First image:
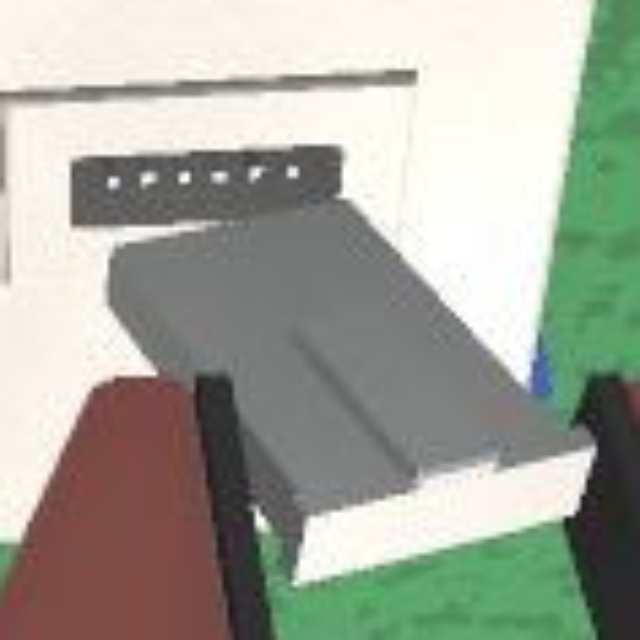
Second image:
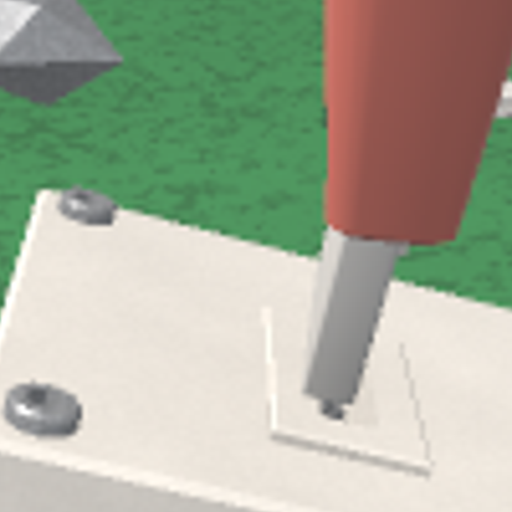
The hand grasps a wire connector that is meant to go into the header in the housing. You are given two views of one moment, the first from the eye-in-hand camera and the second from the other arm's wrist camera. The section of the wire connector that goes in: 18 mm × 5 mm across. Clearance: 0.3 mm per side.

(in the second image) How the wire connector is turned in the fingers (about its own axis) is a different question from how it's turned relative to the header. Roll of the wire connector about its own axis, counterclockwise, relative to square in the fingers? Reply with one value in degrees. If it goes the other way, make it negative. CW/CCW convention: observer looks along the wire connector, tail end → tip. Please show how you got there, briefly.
Across its tip, its midline runs from (308, 330) to (360, 341)
Square in the fingers, that would run from (308, 330) to (360, 340)
So it's rolled about 1° clockwise
Answer: -1
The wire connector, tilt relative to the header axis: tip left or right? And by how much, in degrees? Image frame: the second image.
right, 2°
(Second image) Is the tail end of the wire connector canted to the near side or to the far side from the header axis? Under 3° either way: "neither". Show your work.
If it were straight, the wire connector would be seen about 68° from end-on
It's seen about 48° from end-on
Its tail end leans 68 - 48 = 20° to the near side, so its tip points to the far side
Answer: near side
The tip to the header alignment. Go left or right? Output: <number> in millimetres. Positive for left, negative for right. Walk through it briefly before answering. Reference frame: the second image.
Tip at (334, 335), header at (343, 379)
Gap along the axis ≈ 4.5 mm
Pushed straight in, it lands at (320, 377)
Its miss has a component of 22.5 px left
Scale that way ≈ 10.5 px/mm
Offset = 22.5 / 10.5 = 2.1 mm
Answer: -2.1
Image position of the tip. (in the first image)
(226, 249)
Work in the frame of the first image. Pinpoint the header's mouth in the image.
(205, 187)
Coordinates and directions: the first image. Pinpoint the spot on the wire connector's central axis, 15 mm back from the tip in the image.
(335, 380)
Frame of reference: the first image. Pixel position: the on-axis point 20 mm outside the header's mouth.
(247, 346)
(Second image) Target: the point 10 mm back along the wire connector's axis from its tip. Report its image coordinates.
(356, 255)
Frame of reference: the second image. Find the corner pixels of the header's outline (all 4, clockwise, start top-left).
(310, 333), (364, 346), (380, 430), (320, 416)
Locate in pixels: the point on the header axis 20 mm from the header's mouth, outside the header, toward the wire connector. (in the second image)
(407, 187)
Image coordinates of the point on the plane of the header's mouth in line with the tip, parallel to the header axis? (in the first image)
(217, 216)
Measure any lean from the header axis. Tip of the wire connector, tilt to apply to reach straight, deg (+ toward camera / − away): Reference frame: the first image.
-11°
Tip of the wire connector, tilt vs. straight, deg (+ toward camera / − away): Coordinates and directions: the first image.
11°
